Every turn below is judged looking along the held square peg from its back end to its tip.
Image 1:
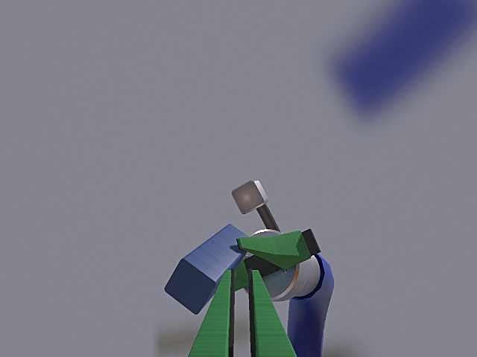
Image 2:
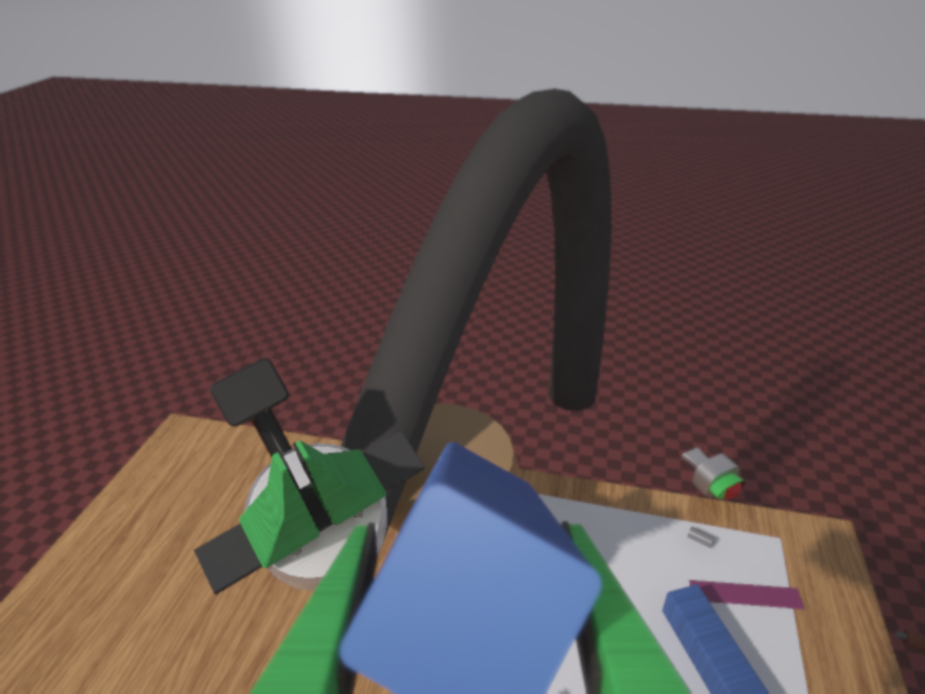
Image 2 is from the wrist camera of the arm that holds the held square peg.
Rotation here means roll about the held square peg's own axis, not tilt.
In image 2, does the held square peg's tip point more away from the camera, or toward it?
Away

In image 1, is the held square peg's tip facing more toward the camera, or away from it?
Toward

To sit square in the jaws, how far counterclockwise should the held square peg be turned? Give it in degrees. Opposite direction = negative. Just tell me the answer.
29
